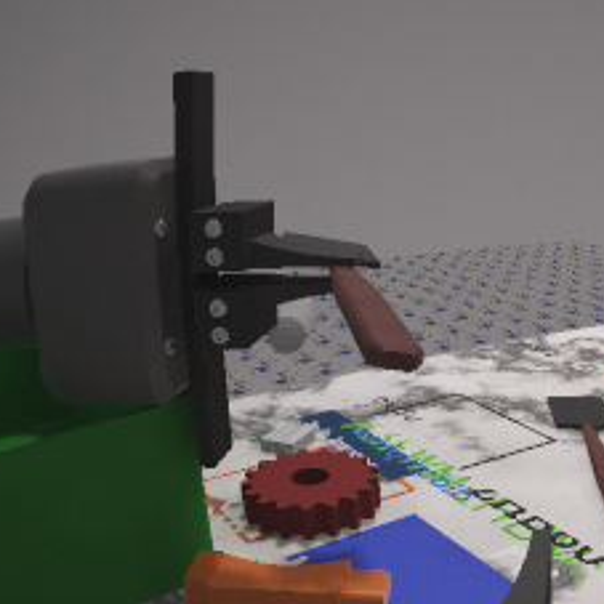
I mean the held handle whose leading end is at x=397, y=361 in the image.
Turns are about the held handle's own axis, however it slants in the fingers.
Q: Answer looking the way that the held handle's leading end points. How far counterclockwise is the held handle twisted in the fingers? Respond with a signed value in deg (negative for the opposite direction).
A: 12

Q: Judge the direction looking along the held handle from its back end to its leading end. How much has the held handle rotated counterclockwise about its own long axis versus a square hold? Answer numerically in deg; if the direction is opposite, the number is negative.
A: 12

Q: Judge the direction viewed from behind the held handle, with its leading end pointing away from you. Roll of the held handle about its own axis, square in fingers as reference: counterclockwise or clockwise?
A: counterclockwise

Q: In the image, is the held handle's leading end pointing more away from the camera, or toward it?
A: toward
